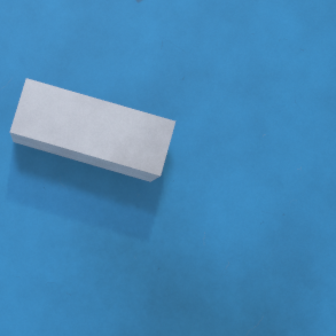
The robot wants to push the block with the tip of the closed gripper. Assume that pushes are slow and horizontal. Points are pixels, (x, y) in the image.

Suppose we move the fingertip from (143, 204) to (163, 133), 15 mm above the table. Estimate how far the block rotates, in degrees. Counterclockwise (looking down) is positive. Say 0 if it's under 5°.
33
